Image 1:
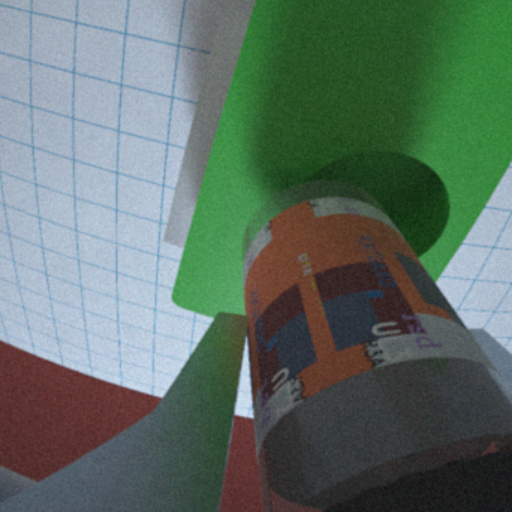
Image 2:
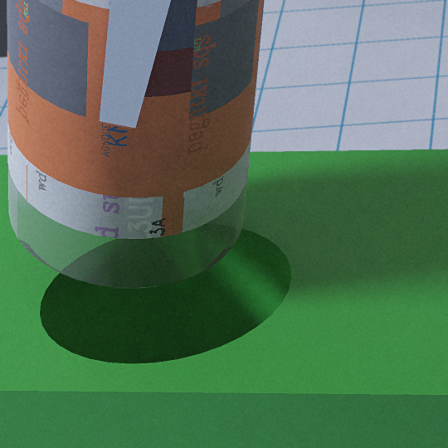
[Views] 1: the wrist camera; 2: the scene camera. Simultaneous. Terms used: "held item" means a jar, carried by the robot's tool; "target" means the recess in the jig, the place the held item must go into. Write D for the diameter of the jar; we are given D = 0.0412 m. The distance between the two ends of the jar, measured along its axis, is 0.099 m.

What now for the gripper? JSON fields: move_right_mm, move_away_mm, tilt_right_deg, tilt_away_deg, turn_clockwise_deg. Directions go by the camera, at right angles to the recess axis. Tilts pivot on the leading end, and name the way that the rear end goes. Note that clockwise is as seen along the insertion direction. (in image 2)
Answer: {"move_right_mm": 4.1, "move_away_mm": -15.6, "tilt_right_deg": -11, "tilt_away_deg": 12, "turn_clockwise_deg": 0}
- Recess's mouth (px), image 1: [373, 217]
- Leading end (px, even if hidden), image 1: [317, 245]
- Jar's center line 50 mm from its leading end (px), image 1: [361, 369]
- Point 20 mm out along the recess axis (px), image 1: [378, 266]
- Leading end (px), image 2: [126, 217]
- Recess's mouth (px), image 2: [165, 290]
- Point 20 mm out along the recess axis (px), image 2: [145, 191]
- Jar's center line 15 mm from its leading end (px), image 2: [129, 151]
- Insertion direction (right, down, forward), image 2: [0.10, 0.84, 0.53]
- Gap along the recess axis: 6.9 mm
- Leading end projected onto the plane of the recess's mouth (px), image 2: [133, 250]
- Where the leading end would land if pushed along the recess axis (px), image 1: [317, 230]
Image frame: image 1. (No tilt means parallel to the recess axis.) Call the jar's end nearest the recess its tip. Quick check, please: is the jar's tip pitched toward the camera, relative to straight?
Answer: No
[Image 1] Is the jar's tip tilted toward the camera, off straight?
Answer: No.
